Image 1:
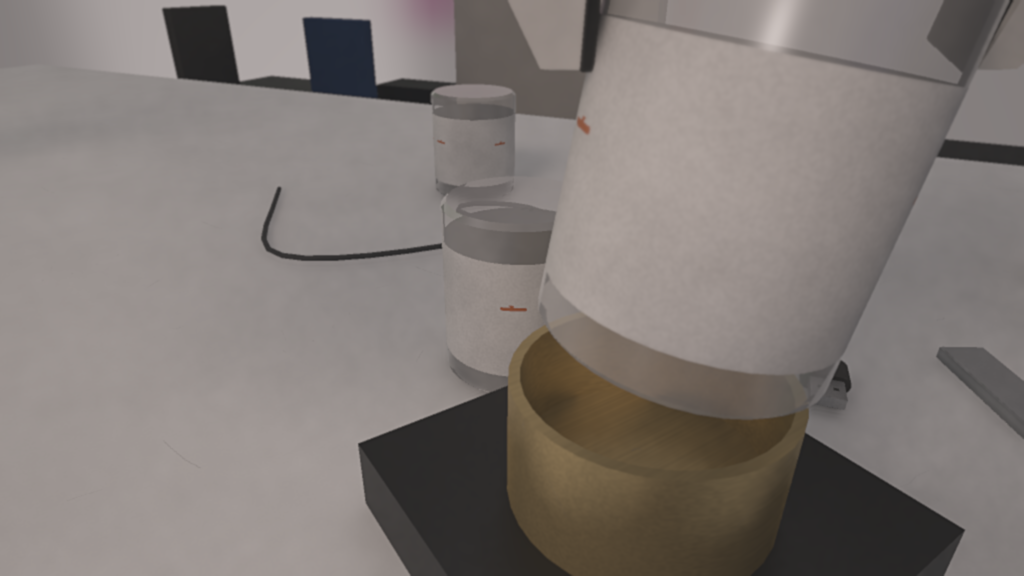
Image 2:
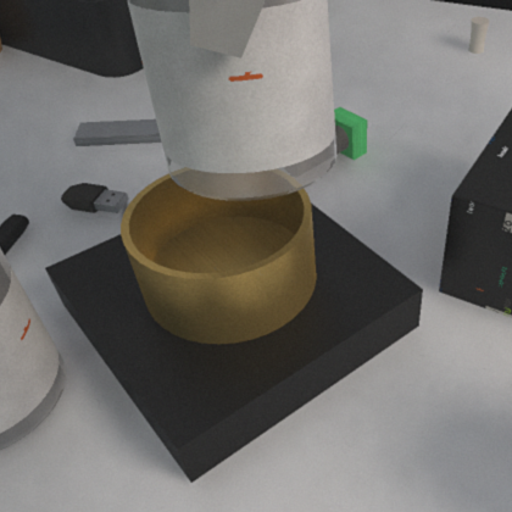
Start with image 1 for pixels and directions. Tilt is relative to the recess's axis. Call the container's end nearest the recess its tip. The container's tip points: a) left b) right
a
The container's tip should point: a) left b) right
b
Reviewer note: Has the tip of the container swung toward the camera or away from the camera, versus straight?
The tip has swung 4° toward the camera.
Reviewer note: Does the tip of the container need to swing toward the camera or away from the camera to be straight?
The tip needs to swing 4° away from the camera.
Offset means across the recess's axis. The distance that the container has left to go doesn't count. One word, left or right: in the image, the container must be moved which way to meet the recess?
left
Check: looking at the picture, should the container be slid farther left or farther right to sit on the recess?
Farther left
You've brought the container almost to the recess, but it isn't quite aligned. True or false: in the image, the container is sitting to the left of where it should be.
False
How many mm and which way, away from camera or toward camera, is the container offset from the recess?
15.4 mm toward the camera.
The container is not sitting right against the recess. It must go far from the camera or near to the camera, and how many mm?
Far from the camera, by 15.4 mm.
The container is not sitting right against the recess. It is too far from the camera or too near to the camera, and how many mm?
Too near to the camera, by 15.4 mm.
